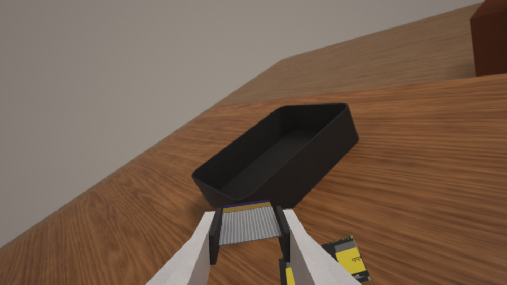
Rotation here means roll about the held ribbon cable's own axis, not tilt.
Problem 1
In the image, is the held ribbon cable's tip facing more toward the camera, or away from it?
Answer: away
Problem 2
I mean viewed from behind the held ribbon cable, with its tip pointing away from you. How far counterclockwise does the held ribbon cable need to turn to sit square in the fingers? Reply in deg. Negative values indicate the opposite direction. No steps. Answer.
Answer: -6
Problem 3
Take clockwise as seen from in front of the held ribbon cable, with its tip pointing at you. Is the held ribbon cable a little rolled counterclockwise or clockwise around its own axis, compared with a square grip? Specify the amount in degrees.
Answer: clockwise, 6 degrees
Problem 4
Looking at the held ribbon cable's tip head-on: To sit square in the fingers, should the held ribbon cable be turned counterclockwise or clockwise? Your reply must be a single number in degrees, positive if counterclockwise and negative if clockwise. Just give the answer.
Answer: 6
